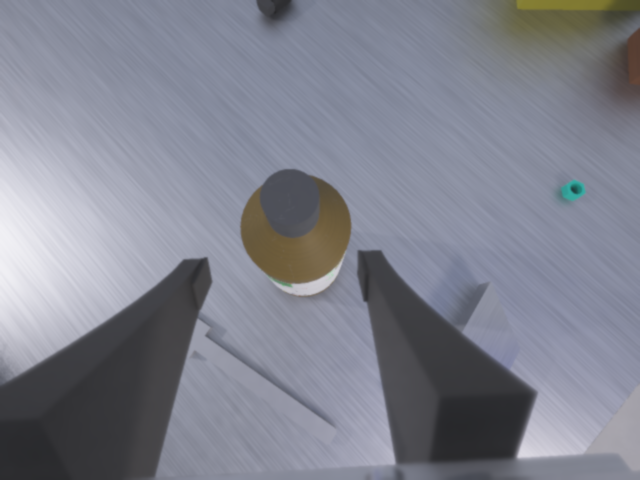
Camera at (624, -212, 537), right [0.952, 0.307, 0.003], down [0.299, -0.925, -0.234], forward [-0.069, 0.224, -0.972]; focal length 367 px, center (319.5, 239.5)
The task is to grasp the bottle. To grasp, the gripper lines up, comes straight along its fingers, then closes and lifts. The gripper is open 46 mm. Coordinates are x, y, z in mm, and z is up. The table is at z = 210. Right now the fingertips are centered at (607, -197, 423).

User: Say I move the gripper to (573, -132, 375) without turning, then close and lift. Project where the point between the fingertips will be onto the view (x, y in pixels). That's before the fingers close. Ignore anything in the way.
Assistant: (271, 135)

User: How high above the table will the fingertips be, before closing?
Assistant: 165 mm

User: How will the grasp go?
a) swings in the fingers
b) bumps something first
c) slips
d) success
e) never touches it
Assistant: e
